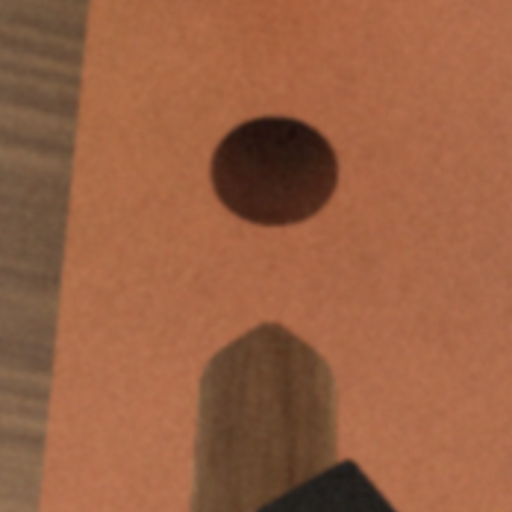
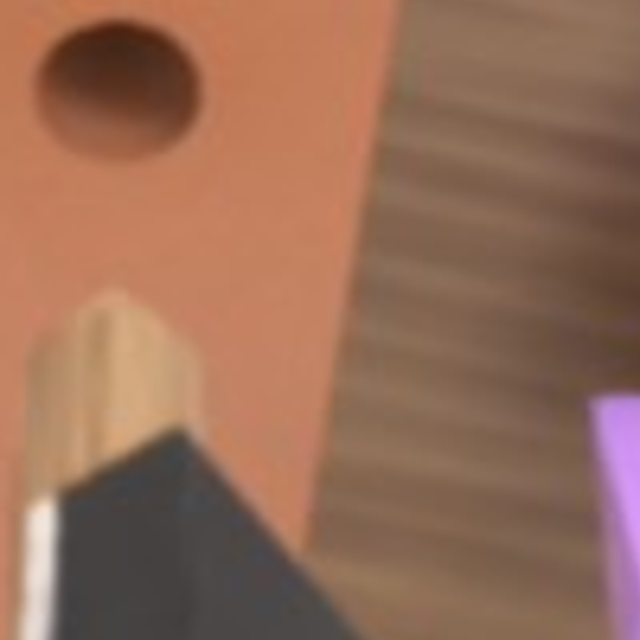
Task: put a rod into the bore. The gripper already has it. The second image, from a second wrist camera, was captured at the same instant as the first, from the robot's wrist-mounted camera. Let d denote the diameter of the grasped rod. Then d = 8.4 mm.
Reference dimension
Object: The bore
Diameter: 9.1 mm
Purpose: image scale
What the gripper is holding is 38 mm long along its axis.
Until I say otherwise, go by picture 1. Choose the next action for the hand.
It's lined up and straight, so push it straight in.
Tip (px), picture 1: x=269, y=341
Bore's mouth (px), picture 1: x=274, y=171
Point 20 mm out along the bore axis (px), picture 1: x=268, y=343
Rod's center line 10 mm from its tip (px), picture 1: x=265, y=443
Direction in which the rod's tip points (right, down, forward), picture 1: [-0.02, -0.38, 0.93]
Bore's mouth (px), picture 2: x=117, y=92
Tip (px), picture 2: x=112, y=318
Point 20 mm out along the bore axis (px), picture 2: x=114, y=322
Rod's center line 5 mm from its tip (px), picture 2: x=111, y=383
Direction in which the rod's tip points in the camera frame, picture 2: [-0.02, -0.38, 0.93]
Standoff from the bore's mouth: 19.7 mm
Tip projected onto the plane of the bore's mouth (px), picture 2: x=116, y=91
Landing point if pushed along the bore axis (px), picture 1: x=275, y=172
